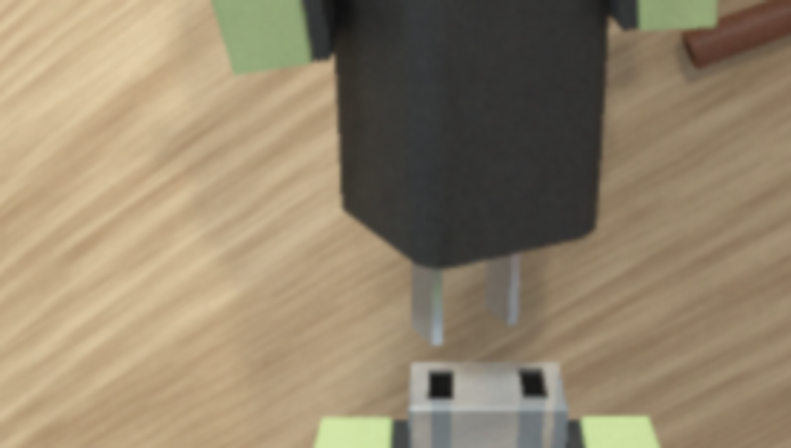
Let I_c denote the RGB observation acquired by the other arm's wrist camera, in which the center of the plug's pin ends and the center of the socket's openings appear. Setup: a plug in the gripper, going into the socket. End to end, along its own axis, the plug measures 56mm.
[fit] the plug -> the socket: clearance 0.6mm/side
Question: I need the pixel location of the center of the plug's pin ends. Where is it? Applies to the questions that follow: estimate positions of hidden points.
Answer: [464, 327]
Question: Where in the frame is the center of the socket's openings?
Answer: [486, 383]
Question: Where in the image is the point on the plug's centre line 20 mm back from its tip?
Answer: [466, 197]
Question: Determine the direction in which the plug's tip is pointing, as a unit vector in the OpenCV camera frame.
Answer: [0.04, 0.85, 0.53]
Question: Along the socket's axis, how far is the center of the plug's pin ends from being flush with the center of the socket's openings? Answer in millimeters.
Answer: 3.4 mm
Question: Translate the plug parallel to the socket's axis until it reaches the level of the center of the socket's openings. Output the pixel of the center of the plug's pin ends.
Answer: [464, 348]
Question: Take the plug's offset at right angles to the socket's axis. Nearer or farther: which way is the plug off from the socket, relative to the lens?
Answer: Farther
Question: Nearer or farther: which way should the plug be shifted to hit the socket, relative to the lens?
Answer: Nearer
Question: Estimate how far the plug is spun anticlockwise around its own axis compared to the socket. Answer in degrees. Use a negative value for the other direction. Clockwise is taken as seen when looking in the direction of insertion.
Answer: 30
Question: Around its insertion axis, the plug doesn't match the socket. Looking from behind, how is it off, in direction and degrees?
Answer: Counter-clockwise by 30°
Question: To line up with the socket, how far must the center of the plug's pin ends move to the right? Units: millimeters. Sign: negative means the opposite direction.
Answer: 3.3
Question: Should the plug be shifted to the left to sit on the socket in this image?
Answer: No
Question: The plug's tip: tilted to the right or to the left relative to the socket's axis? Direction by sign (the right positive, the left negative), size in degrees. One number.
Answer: -1
